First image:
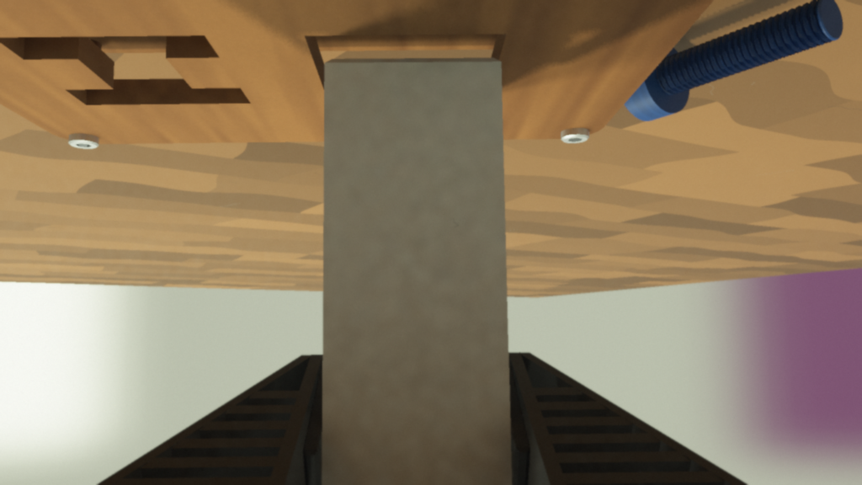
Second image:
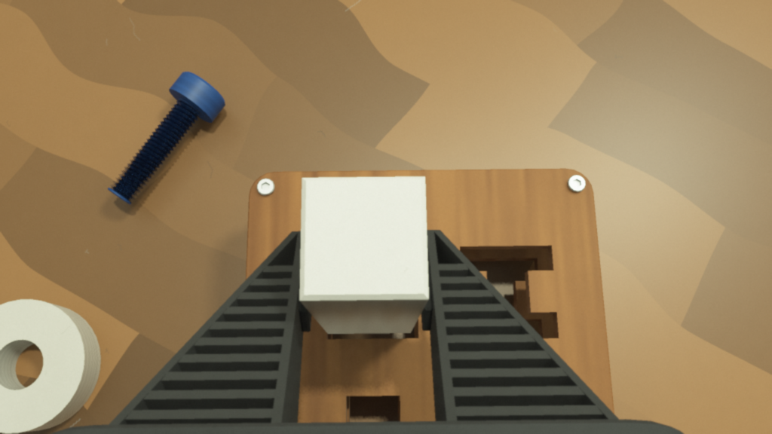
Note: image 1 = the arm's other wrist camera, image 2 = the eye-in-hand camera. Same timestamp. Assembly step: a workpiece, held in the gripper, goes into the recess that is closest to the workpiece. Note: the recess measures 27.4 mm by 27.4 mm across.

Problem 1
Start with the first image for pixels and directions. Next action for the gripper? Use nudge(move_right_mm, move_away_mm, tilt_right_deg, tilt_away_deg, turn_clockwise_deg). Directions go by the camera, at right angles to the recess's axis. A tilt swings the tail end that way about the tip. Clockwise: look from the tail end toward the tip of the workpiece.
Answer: nudge(-0.9, 0.3, 0, 0, 0)
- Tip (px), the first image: (413, 86)
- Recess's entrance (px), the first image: (406, 71)
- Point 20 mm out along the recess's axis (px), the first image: (408, 199)
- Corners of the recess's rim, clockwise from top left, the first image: (304, 35), (506, 33), (487, 100), (328, 101)
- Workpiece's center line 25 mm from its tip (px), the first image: (414, 248)
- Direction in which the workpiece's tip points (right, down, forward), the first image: [-0.01, -0.99, 0.13]
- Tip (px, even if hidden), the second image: (369, 292)
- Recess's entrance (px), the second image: (372, 293)
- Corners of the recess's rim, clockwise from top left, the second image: (327, 249), (416, 248), (418, 338), (326, 339)
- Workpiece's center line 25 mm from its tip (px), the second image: (367, 278)
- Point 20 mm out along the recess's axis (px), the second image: (371, 282)
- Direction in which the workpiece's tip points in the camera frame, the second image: [0.00, 0.25, 0.97]
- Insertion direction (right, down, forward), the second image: [0.00, 0.25, 0.97]
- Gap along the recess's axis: 2 mm
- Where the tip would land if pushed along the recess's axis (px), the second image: (369, 294)
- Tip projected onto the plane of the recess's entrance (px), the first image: (413, 71)
